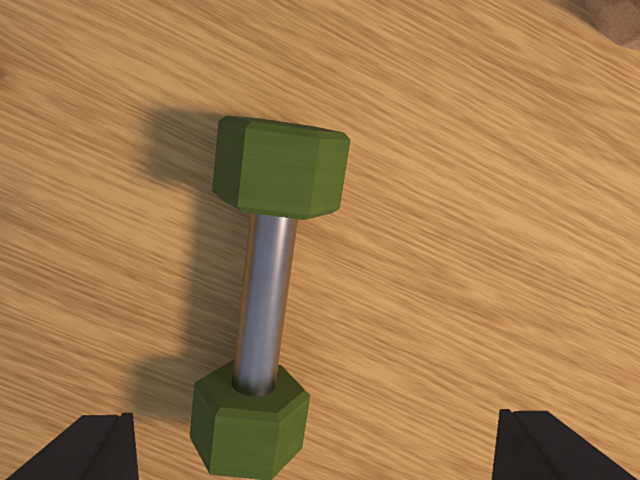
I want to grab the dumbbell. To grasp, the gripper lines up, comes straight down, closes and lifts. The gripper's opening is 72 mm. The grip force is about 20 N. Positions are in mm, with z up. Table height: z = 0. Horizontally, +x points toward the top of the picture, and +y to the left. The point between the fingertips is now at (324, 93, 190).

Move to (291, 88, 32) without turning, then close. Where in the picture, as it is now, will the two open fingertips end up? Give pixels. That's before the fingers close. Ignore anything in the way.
(248, 304) and (387, 304)

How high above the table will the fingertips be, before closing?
32 mm

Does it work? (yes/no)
no

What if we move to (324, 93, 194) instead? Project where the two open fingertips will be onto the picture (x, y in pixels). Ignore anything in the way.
(129, 466) and (502, 461)

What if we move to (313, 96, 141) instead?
(181, 377) and (422, 375)

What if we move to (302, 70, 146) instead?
(271, 416) and (512, 413)

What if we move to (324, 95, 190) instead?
(127, 450) and (484, 446)

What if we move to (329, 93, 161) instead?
(170, 359) and (455, 357)

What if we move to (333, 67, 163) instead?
(276, 349) and (563, 347)

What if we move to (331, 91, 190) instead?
(144, 422) and (506, 419)
